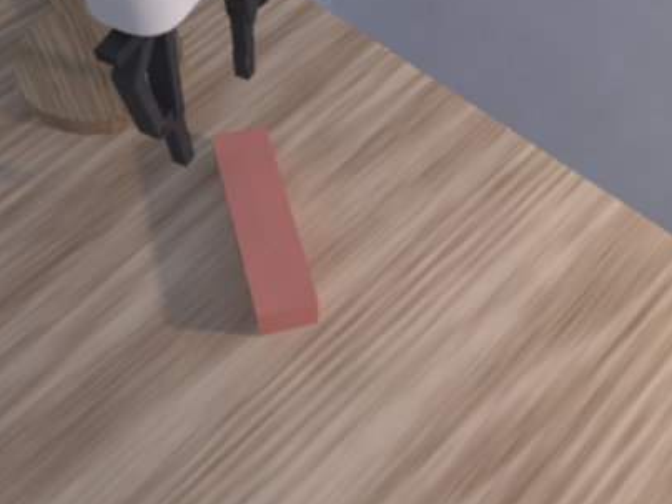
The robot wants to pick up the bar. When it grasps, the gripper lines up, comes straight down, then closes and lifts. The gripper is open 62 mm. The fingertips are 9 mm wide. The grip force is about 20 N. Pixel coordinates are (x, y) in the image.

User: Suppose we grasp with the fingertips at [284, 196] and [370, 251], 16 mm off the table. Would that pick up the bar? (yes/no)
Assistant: no
